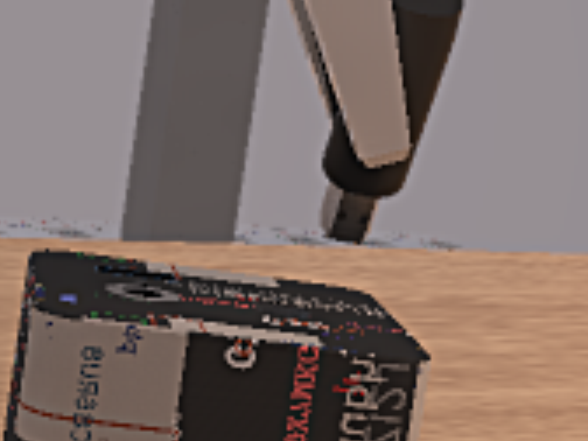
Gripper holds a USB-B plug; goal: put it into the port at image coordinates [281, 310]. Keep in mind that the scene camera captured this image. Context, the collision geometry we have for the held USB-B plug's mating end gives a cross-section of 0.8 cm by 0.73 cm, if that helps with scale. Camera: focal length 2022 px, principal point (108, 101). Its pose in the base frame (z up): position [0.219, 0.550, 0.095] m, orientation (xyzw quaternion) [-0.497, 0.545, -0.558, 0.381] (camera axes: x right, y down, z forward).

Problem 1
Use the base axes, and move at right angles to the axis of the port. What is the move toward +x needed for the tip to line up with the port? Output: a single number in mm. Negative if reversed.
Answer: -9.6
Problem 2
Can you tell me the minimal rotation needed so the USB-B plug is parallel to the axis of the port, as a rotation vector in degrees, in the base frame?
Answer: [4, 33, 0]
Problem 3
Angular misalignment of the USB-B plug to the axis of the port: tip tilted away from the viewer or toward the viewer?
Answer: Away
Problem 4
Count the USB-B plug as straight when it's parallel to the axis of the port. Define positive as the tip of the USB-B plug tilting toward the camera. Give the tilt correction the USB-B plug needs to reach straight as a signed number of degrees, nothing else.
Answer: 32
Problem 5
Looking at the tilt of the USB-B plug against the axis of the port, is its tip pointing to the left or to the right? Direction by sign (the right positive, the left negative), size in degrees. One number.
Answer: -7
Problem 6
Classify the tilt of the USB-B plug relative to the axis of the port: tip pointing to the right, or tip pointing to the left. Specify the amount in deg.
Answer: Left, 7 degrees
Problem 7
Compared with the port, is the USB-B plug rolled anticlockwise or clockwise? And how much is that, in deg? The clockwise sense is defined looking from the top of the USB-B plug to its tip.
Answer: Hard to tell from this view: probably between 11 degrees clockwise and 23 degrees anticlockwise. A closer look or another angle would help.
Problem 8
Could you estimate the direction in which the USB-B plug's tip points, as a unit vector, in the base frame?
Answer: [0.54, -0.06, -0.84]
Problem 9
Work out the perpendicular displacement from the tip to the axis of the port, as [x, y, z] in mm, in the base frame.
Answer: [-9.6, 11.9, 0.0]
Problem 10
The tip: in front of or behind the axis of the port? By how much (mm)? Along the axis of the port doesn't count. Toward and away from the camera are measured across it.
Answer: Unclear from this view: somewhere between 3.0 mm behind and 17.0 mm behind. I'd look again from closer, or from another side.
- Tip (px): (344, 228)
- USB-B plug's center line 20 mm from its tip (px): (375, 135)
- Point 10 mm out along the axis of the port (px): (291, 249)
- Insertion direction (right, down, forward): [-0.14, 0.99, 0.09]
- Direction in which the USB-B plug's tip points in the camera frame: [-0.17, 0.77, 0.61]
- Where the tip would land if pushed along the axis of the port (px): (332, 304)
